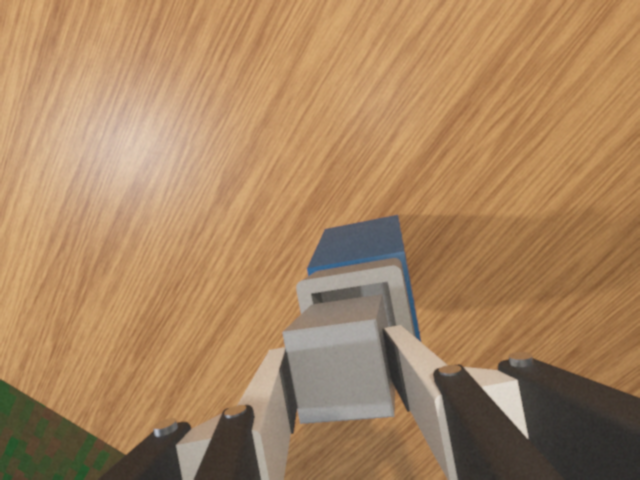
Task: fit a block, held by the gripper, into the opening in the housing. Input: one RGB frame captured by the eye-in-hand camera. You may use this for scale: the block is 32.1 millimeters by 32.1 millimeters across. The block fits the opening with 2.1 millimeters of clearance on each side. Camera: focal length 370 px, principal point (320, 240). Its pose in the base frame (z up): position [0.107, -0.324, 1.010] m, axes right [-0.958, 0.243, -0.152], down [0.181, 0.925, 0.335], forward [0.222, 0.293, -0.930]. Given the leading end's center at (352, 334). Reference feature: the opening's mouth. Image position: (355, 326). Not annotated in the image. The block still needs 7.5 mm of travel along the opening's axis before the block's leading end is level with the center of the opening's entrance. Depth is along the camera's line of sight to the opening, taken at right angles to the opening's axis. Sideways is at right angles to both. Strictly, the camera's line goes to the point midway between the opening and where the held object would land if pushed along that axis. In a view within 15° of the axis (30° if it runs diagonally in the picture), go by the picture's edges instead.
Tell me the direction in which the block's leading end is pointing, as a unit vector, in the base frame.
[0.00, 0.29, -0.96]
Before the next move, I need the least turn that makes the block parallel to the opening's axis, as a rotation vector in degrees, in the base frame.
[0, 0, 0]
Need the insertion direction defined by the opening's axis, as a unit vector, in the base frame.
[0.00, 0.29, -0.96]
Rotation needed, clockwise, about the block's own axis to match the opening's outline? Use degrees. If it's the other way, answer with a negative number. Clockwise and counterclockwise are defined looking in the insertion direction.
0
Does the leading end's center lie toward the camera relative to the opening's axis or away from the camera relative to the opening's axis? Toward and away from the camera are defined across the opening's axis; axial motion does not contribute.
away
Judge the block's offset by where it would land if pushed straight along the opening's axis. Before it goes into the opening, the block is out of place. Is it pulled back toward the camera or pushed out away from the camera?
Pushed out
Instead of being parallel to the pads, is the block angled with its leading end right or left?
right
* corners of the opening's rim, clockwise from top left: (310, 293), (387, 281), (403, 360), (325, 368)
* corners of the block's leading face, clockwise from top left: (313, 305), (381, 295), (394, 365), (326, 372)
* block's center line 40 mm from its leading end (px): (337, 371)
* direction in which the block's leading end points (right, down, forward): [0.21, -0.05, 0.98]
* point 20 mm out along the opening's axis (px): (349, 340)
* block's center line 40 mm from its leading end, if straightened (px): (337, 371)
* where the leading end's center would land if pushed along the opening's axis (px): (355, 329)
